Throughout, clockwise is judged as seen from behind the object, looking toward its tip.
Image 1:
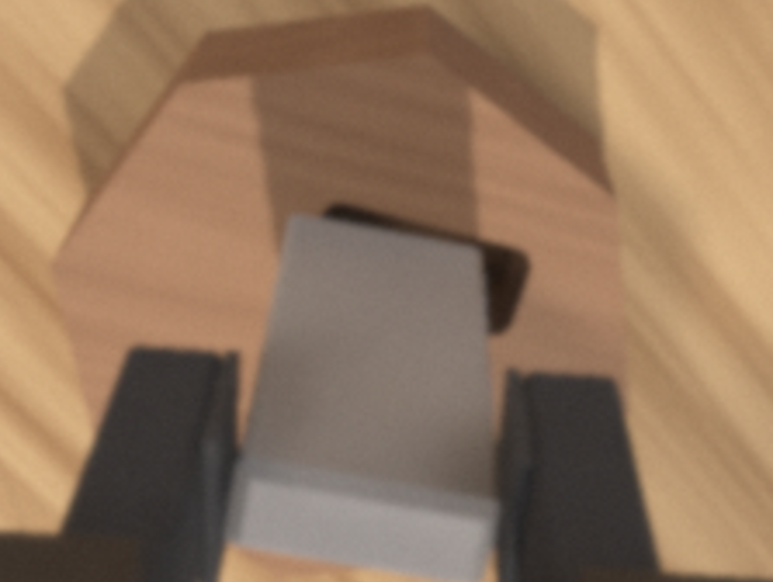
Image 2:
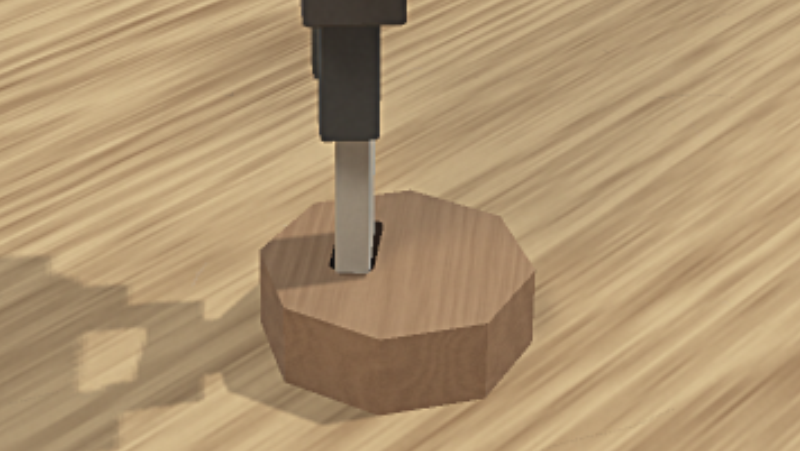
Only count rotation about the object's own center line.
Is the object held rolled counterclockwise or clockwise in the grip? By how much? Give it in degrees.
clockwise, 7.6°
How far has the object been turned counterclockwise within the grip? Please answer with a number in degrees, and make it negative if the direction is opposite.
-7.6
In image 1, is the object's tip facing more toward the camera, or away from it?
away
